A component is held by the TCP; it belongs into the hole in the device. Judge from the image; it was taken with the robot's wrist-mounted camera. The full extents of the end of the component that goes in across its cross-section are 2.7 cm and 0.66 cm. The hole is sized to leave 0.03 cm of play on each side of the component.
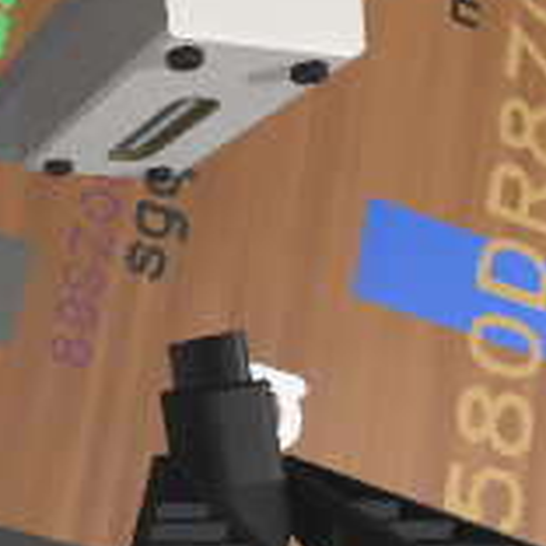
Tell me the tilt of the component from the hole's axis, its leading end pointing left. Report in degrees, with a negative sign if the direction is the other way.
6
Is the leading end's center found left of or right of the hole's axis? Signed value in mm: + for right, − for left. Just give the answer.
5.2
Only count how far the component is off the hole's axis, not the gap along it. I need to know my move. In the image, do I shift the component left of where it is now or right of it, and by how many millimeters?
Left of it, 5.2 mm
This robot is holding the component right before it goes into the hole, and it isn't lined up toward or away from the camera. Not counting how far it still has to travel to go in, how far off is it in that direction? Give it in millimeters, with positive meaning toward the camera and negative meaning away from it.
+7.1 mm
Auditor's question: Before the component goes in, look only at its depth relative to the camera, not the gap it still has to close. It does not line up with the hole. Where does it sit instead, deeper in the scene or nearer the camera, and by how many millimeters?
Nearer the camera, 7.1 mm
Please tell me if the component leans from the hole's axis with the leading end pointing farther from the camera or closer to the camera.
closer
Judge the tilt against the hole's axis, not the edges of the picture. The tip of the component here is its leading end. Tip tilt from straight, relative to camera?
8° toward the camera.
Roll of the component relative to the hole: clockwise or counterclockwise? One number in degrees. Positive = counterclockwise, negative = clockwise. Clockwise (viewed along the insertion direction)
16
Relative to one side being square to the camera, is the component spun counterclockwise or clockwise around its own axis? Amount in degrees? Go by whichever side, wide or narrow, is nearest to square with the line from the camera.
clockwise, 15°
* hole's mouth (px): (160, 131)
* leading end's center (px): (203, 338)
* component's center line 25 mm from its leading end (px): (226, 494)
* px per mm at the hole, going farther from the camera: 2.1
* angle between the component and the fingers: 76°
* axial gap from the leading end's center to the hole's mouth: 36.7 mm
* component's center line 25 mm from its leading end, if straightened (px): (211, 497)
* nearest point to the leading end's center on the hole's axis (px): (170, 347)
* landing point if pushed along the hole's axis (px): (192, 112)
